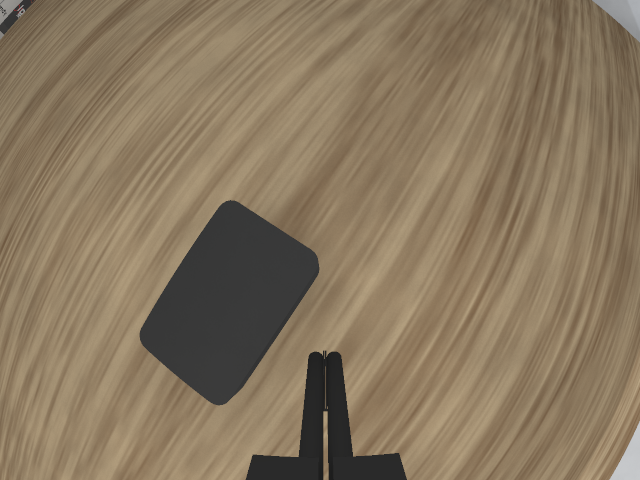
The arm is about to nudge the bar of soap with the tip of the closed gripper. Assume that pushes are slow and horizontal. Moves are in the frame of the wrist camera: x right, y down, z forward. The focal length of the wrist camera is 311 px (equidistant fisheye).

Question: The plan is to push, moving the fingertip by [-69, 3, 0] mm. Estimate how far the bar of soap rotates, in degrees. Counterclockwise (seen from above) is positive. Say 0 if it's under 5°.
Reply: -34
